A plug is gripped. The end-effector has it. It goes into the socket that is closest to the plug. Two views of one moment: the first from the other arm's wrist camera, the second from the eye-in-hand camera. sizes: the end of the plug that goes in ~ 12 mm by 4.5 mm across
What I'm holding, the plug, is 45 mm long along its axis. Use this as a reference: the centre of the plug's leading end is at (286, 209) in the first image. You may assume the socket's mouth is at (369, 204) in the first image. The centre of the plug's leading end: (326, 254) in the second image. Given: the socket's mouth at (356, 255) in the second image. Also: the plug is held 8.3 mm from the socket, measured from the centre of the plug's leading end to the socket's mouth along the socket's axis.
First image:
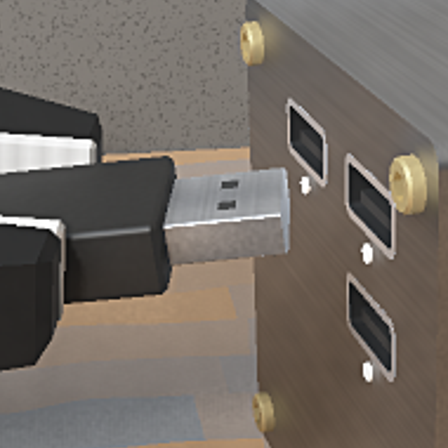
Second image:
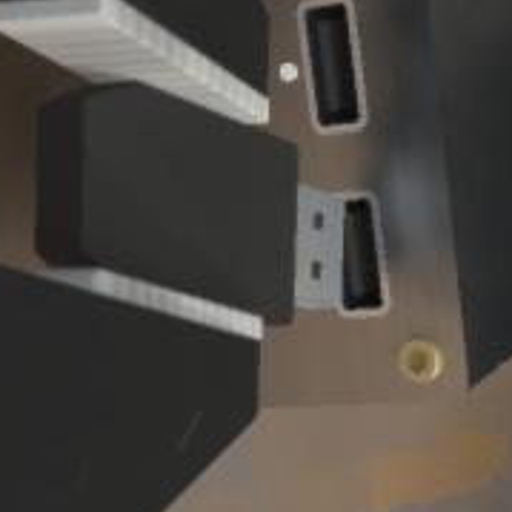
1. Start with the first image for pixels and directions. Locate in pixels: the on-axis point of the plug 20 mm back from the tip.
(93, 229)
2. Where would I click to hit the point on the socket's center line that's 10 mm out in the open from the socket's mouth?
(275, 217)
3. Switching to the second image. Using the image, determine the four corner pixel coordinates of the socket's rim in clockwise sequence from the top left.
(329, 201), (370, 197), (383, 308), (343, 310)
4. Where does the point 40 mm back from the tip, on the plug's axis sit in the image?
(94, 187)
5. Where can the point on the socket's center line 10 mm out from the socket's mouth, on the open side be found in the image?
(321, 270)
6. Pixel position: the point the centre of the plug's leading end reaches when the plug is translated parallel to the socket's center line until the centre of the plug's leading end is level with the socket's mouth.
(355, 242)
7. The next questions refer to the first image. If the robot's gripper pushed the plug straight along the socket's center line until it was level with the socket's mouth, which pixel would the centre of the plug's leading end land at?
(364, 199)
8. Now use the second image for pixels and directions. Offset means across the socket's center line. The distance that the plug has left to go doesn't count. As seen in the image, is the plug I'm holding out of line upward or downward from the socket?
upward
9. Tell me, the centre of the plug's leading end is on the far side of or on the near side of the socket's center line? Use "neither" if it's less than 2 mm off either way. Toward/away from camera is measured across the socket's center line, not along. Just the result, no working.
neither
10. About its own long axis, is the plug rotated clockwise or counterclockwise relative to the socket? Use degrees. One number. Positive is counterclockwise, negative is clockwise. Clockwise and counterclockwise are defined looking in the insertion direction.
-1
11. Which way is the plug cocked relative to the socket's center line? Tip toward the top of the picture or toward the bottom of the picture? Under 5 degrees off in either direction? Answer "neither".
Down
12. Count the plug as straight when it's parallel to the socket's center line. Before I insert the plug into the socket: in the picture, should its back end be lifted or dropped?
Dropped
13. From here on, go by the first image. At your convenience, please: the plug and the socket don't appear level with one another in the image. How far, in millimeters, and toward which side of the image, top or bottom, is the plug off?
Toward the top, 0.7 mm
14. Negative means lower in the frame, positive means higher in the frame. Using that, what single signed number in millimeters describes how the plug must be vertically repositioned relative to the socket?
-0.7 mm
